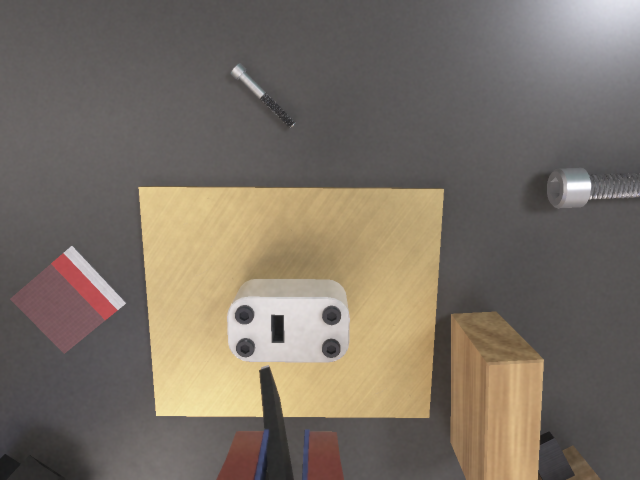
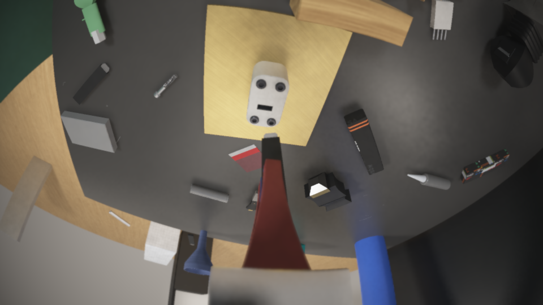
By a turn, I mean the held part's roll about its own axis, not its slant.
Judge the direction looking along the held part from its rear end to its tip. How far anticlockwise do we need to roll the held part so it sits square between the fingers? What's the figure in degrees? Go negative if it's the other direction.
-16
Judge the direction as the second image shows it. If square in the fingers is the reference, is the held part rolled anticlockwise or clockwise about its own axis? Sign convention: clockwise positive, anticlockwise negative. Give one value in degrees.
-16
